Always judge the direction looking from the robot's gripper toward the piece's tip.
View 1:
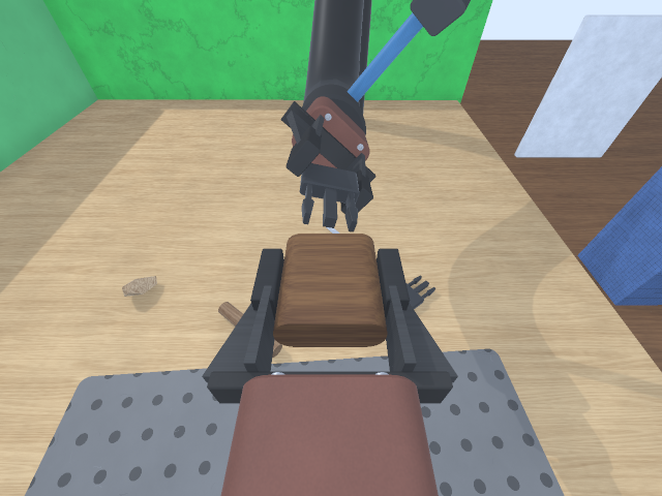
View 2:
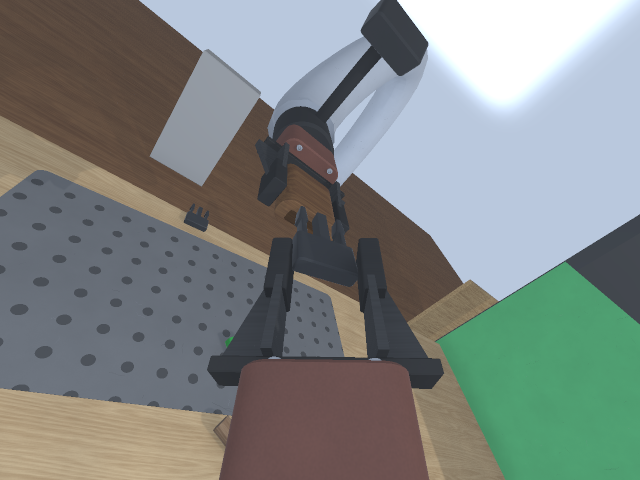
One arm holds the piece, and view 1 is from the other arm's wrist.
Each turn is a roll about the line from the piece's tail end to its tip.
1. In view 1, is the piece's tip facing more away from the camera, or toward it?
Toward
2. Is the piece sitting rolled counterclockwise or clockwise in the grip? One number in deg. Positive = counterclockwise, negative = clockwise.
-28
